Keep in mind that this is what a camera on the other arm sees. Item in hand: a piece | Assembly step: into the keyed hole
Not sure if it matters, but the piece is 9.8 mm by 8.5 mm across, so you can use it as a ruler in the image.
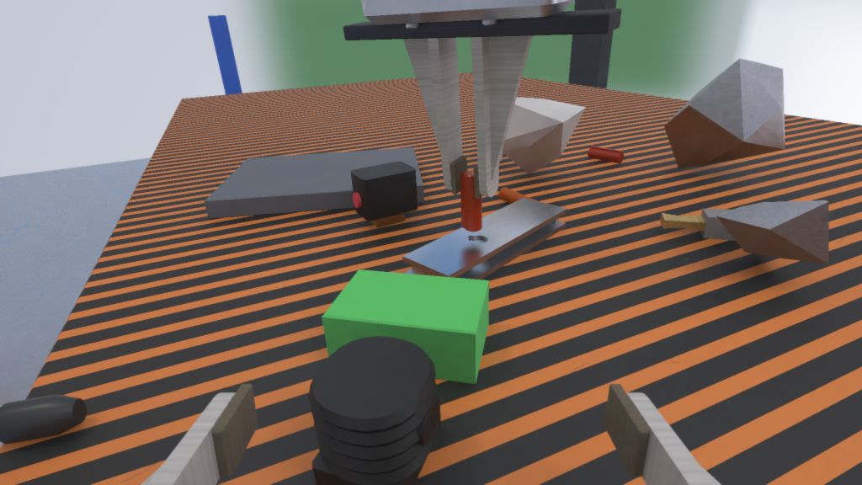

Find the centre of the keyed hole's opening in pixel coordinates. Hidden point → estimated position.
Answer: x=478, y=239
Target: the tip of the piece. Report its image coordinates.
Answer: x=473, y=228
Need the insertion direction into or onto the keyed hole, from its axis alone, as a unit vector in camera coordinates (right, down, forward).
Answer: [0.04, 0.90, 0.43]
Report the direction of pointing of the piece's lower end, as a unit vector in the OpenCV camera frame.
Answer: [0.06, 0.91, 0.41]
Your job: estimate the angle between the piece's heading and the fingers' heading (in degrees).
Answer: 5.9°
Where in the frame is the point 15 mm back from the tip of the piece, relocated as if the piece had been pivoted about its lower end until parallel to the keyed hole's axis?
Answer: x=473, y=199
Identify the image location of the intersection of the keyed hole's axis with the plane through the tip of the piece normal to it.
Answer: x=478, y=228
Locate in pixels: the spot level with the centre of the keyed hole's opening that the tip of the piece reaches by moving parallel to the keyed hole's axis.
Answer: x=473, y=239
